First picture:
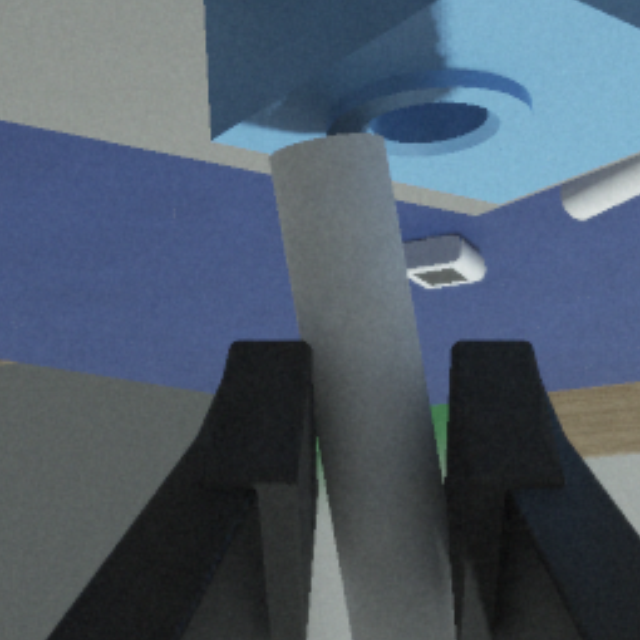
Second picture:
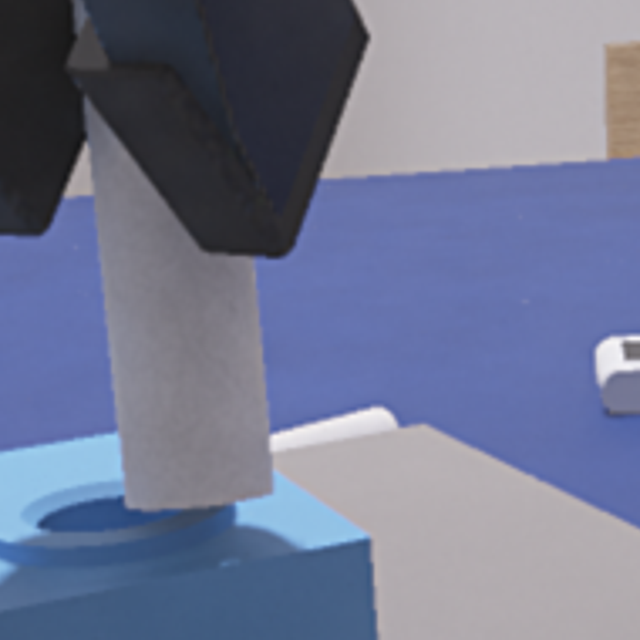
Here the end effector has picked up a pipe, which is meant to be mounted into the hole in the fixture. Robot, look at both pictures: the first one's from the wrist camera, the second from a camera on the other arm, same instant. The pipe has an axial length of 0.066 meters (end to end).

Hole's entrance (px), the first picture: (429, 131)
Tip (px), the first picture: (326, 149)
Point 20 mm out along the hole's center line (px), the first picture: (442, 276)
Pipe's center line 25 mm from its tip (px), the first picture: (359, 337)
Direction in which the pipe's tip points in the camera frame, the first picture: [-0.17, -0.99, 0.00]
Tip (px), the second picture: (200, 498)
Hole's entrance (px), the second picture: (108, 504)
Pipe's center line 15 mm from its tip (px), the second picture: (186, 351)
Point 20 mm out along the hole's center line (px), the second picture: (84, 321)
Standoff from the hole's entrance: 2.6 mm
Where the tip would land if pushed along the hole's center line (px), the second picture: (203, 522)
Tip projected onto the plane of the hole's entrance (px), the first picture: (325, 130)

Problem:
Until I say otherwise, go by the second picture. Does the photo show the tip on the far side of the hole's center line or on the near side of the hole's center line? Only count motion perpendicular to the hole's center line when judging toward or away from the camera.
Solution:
Near side

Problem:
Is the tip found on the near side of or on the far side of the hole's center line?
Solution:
Near side

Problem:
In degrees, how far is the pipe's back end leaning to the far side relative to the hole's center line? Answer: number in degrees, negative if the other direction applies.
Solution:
11

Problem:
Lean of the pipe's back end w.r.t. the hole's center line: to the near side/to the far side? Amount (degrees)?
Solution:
11 deg to the far side

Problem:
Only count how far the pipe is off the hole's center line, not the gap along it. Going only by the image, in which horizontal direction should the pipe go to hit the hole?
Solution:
Leftward
